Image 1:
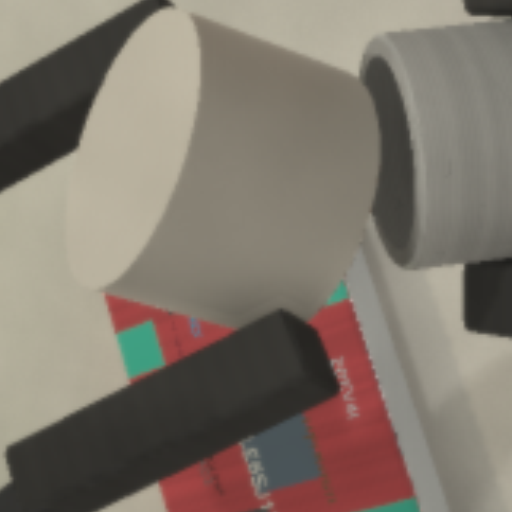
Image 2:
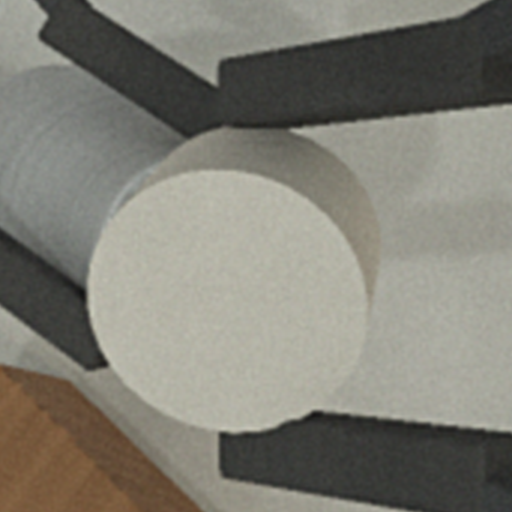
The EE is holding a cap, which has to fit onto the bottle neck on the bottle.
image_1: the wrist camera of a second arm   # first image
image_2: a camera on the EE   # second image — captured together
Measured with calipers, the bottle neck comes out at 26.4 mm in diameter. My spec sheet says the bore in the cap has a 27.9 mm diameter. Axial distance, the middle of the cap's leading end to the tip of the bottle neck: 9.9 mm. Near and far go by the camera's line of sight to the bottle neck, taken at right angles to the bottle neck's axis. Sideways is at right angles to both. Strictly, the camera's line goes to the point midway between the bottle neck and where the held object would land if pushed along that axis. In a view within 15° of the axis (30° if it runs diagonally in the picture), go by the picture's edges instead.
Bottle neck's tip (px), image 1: (386, 152)
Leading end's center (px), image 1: (299, 202)
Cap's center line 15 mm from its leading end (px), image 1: (182, 163)
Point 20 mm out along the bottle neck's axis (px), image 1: (207, 173)
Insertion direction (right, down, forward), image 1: [0.99, -0.11, 0.11]
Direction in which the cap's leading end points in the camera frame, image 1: [0.87, 0.29, 0.40]
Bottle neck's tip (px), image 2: (196, 253)
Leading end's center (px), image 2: (252, 244)
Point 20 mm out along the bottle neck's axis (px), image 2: (246, 279)
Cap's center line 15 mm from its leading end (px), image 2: (232, 285)
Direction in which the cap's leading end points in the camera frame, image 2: [0.34, -0.31, 0.89]
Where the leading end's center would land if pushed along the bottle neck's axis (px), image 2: (227, 233)
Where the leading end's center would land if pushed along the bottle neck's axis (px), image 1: (386, 191)

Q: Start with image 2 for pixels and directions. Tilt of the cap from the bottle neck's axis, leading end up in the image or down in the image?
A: Up

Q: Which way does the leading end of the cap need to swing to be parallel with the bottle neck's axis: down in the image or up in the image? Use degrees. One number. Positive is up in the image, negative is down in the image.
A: -21

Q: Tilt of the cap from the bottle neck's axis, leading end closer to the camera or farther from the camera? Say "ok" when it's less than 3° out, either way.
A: Farther

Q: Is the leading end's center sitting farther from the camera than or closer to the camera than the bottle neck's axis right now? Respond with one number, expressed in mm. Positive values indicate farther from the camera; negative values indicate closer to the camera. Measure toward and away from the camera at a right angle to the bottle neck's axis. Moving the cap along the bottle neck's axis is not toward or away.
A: 2.7

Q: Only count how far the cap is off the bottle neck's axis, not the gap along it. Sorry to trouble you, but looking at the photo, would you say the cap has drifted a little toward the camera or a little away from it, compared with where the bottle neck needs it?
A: away
